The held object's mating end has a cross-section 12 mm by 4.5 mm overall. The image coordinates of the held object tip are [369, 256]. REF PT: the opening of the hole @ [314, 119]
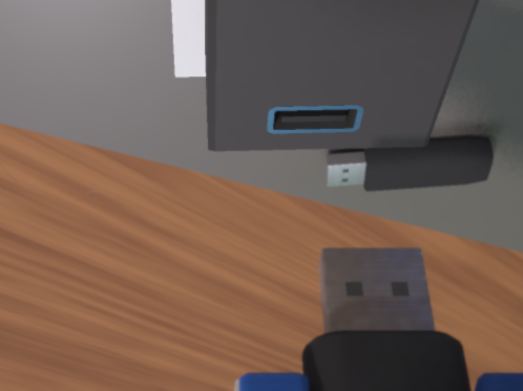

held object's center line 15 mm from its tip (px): [384, 373]
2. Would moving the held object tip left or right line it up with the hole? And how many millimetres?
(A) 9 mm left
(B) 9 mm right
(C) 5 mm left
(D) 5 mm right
C
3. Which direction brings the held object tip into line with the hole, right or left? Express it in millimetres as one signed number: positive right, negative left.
-5
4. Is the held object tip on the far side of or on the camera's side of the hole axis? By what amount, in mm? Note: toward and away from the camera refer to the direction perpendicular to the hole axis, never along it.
camera's side, 7 mm
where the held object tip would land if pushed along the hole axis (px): [342, 86]
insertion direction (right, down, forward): [-0.04, -0.81, 0.59]
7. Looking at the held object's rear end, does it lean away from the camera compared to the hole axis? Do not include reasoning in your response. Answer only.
no
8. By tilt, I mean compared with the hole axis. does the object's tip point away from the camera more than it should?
yes
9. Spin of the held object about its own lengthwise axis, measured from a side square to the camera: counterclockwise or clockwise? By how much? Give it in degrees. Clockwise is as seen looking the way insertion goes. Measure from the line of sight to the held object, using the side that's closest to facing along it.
clockwise, 12 deg
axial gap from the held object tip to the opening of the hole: 27 mm
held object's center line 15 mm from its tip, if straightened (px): [387, 375]
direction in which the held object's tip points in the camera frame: [0.00, -0.78, 0.62]
